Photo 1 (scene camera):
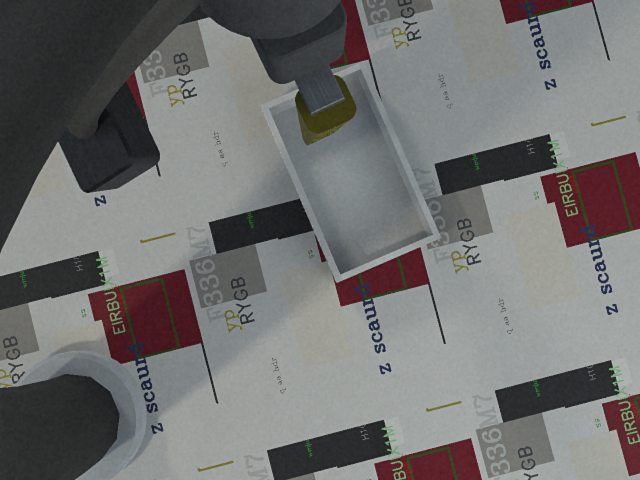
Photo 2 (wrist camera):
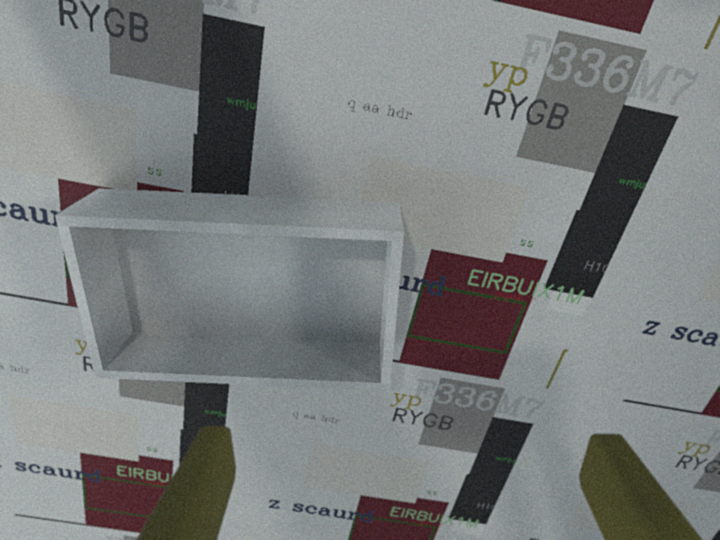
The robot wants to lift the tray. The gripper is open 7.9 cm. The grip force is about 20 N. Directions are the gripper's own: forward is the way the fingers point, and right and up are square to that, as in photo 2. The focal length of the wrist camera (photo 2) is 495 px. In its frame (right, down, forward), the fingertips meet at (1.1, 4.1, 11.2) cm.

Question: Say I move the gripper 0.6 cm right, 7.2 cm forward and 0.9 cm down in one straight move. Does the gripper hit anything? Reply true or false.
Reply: false

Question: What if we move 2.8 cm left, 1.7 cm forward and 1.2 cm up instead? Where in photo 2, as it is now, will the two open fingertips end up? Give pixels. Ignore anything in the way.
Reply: (131, 357) and (451, 363)

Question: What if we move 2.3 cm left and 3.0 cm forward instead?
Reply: (178, 365) and (459, 370)
